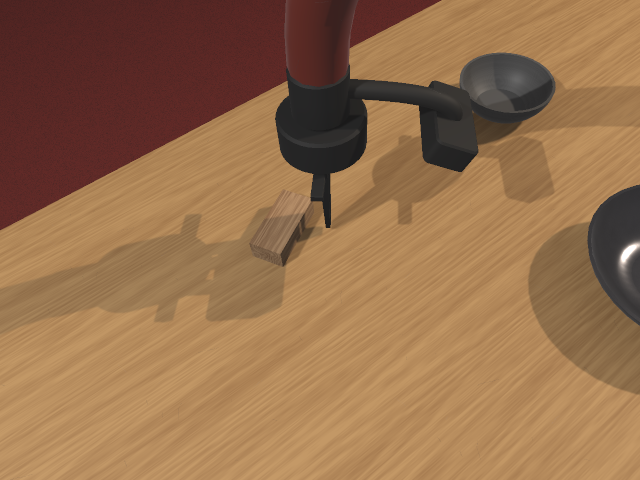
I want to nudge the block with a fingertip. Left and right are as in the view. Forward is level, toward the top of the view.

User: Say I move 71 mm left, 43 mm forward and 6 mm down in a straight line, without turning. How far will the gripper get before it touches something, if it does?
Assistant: About 18 mm
